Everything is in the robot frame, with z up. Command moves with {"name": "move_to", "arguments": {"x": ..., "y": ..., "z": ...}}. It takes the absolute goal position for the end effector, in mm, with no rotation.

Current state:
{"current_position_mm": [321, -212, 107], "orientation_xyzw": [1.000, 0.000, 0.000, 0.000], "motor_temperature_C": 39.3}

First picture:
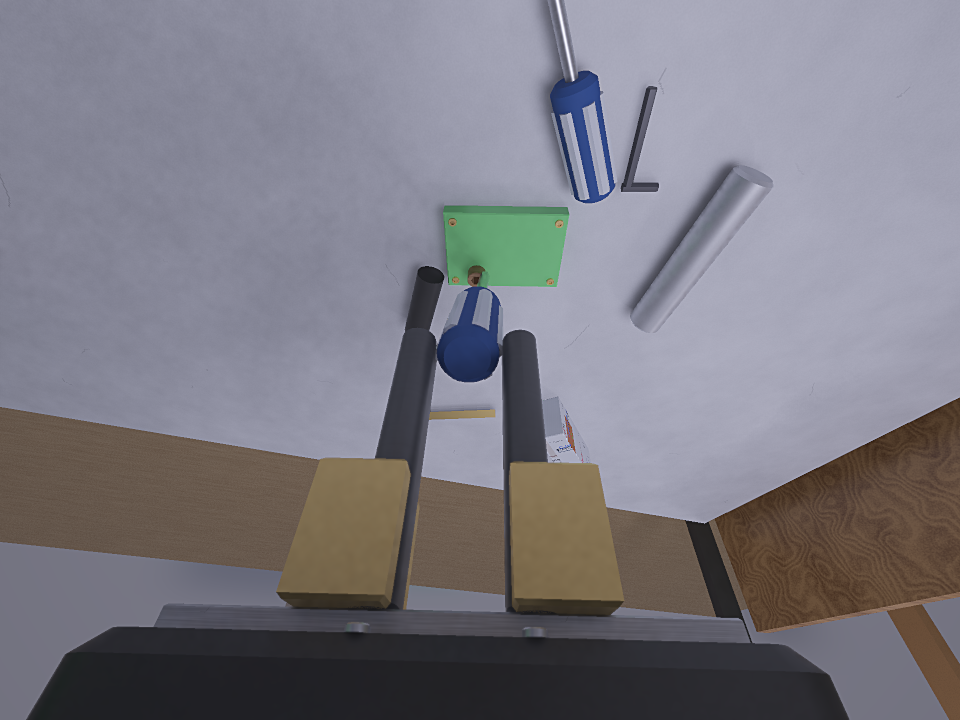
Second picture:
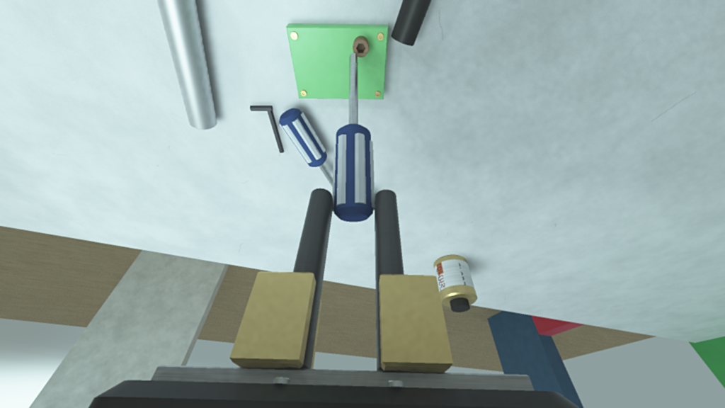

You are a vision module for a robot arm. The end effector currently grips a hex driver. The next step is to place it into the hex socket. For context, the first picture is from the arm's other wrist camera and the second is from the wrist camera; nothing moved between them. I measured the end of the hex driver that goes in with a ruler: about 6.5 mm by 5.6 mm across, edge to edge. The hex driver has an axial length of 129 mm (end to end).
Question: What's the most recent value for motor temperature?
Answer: 39.3 C

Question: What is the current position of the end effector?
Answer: [321, -212, 107]

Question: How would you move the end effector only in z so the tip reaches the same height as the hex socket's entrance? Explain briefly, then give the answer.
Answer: Now at [321, -212, 107]
Move by [0, 0, -1]
x: 321 + 0 = 321
y: -212 + 0 = -212
z: 107 - 1 = 106
So: {"name": "move_to", "arguments": {"x": 321, "y": -212, "z": 106}}

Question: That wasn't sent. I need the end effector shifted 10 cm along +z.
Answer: {"name": "move_to", "arguments": {"x": 321, "y": -212, "z": 207}}
